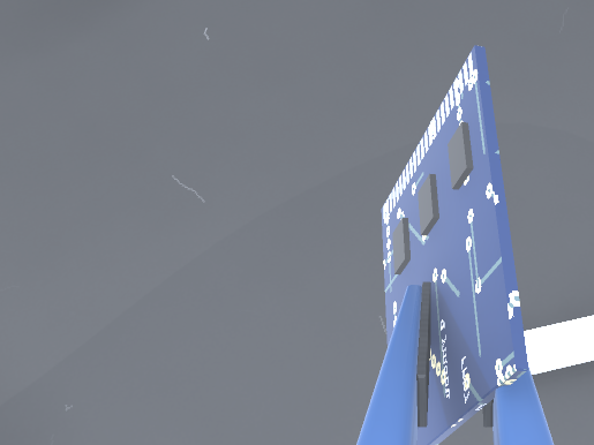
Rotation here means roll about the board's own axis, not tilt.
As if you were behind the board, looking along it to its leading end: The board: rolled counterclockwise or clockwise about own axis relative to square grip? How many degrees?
20° clockwise

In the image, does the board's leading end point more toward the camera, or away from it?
away

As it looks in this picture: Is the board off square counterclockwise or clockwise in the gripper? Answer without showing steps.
clockwise

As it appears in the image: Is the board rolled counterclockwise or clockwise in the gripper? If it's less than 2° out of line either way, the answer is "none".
clockwise
